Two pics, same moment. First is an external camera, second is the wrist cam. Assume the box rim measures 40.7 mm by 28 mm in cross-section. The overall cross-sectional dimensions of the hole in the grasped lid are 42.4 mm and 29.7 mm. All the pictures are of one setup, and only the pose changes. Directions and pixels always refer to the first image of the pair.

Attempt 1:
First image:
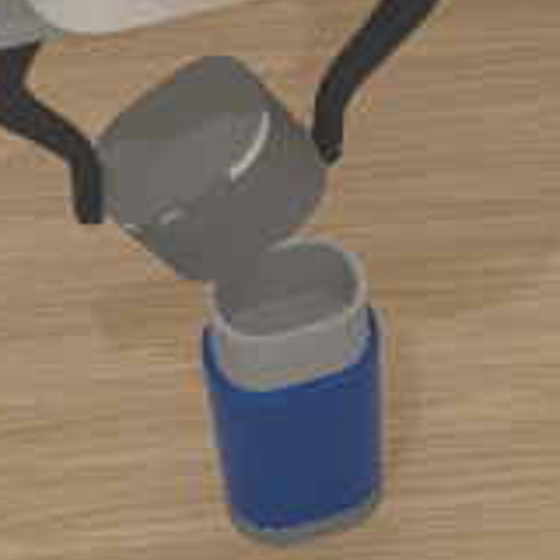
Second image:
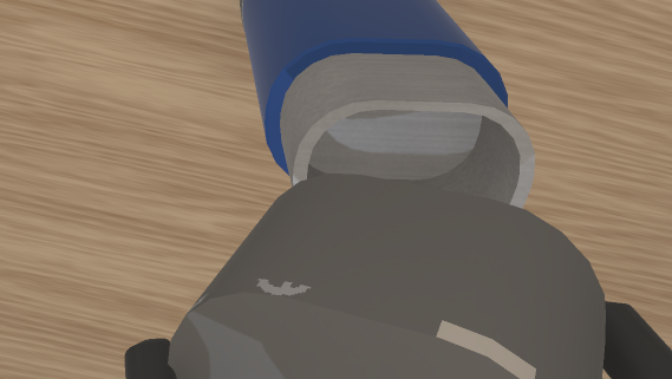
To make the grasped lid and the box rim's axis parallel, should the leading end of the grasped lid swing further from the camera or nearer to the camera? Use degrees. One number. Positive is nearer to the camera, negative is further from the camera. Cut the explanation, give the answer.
6
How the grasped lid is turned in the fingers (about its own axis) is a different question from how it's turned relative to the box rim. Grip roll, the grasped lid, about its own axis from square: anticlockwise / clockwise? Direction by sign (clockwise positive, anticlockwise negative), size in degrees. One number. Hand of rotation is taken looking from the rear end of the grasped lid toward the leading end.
1
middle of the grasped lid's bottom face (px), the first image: [242, 202]
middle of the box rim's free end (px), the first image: [285, 289]
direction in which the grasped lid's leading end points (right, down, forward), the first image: [0.42, 0.26, 0.87]

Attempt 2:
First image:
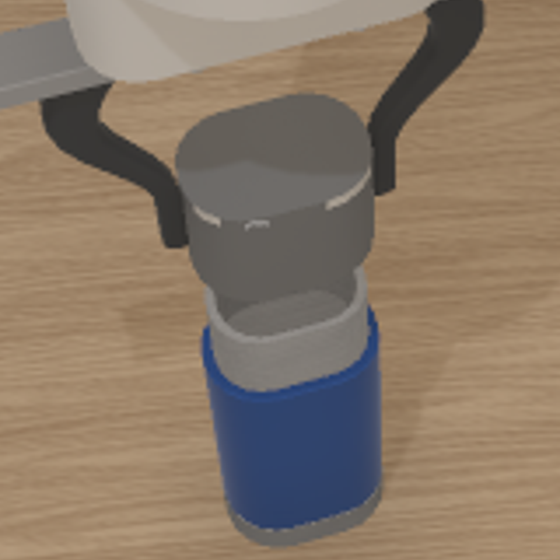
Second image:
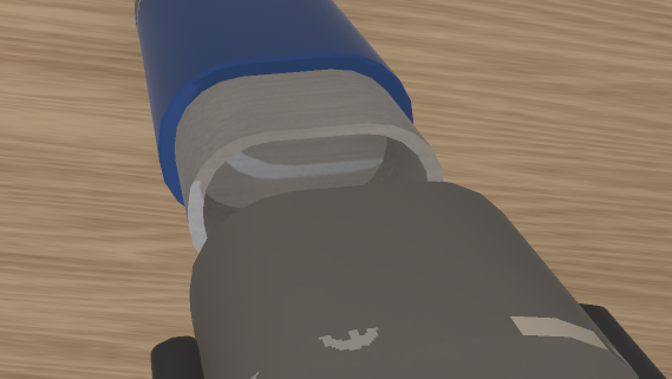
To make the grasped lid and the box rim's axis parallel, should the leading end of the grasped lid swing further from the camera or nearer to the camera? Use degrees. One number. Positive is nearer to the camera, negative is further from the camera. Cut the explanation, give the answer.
0
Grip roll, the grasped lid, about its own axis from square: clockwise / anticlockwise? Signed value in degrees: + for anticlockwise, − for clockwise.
0
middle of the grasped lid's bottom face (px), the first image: [281, 238]
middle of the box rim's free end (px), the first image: [285, 289]
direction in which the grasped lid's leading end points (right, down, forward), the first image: [0.00, 0.43, 0.90]

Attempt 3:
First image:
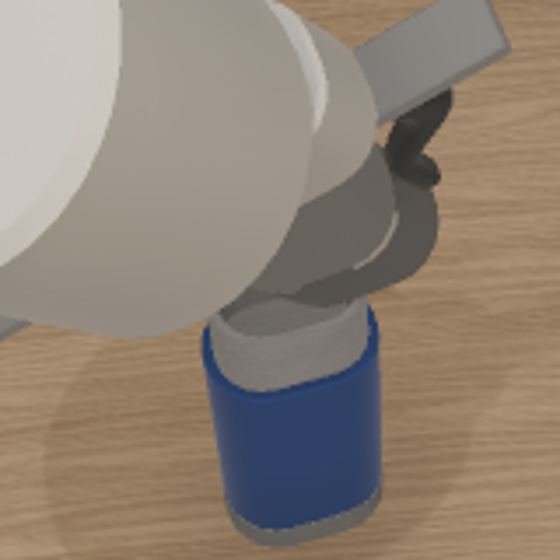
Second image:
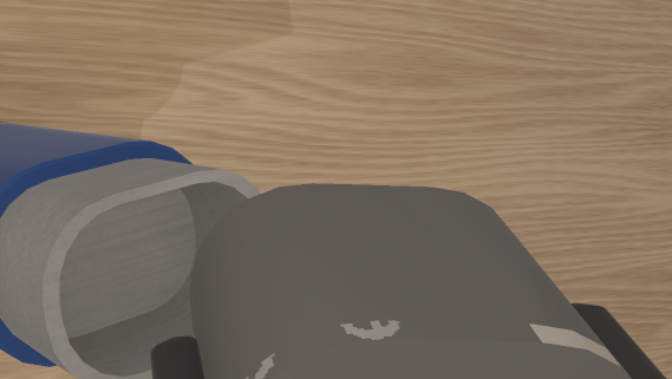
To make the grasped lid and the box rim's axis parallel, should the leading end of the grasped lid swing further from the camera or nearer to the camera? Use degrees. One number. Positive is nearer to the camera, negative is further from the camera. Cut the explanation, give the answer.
27
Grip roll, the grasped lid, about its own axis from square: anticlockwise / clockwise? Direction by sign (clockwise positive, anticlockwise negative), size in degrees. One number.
7
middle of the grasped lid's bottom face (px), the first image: [351, 231]
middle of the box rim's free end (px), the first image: [285, 289]
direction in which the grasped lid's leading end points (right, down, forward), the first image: [0.35, -0.05, 0.94]

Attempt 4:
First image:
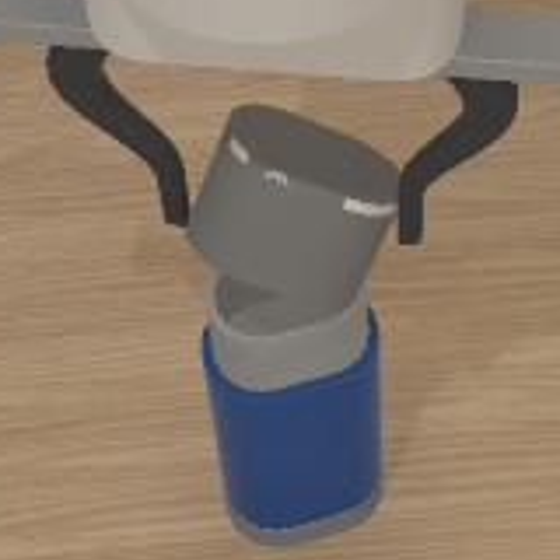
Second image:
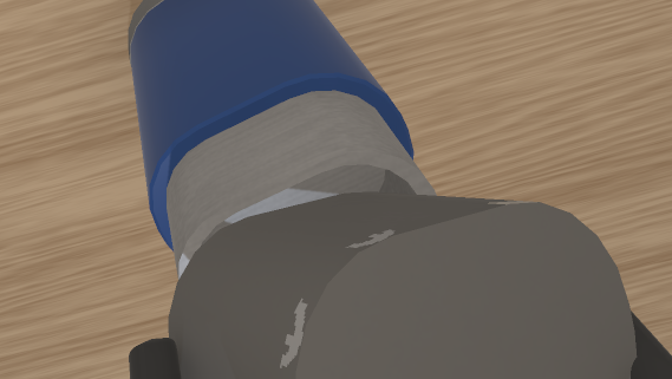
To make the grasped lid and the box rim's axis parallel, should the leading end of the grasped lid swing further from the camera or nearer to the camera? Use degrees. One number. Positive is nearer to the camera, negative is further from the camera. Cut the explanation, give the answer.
-22
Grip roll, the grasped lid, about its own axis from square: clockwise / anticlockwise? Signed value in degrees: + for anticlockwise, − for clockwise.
6
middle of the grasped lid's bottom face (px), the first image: [272, 259]
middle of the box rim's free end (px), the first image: [285, 289]
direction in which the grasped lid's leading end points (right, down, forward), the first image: [-0.40, 0.70, 0.59]
